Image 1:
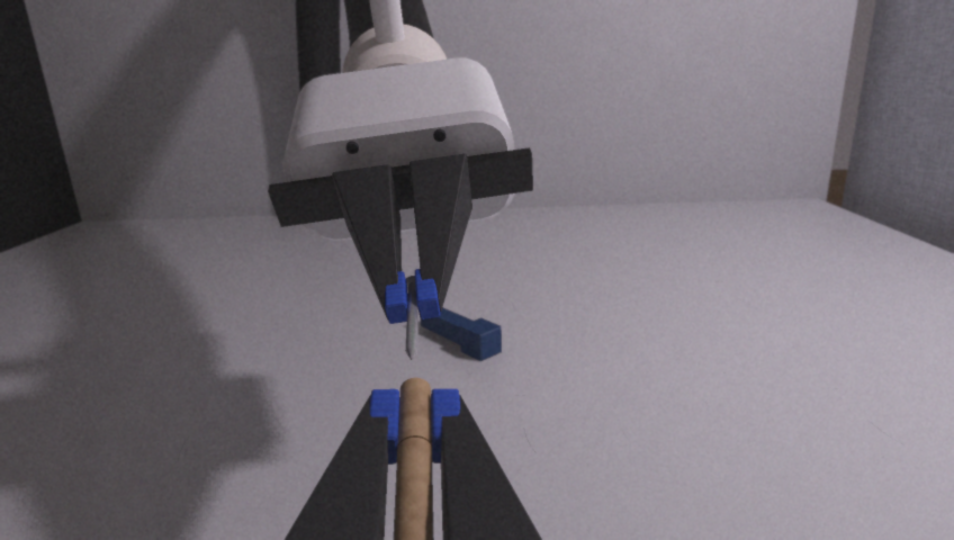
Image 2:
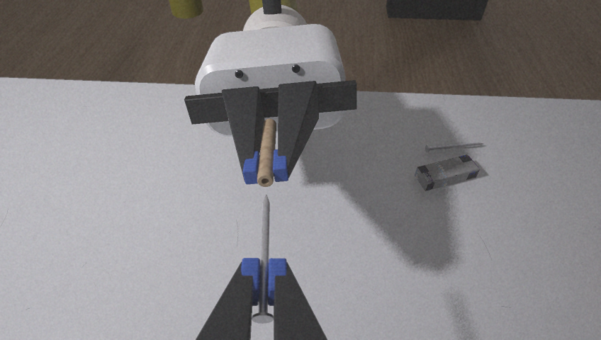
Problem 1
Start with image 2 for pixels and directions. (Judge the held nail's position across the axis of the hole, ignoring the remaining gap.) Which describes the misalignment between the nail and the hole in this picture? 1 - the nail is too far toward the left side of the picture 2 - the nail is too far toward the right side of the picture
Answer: 2
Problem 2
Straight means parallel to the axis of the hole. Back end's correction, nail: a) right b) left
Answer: b
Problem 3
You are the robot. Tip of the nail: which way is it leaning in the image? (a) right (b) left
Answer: b
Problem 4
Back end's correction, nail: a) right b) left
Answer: b
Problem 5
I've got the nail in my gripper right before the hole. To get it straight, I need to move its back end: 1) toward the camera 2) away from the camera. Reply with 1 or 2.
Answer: 1
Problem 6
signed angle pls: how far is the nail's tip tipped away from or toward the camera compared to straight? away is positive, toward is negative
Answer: -10°
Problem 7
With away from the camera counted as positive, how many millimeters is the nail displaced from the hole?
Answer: -1.2 mm
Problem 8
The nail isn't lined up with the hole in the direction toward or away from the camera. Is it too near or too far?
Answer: Too near
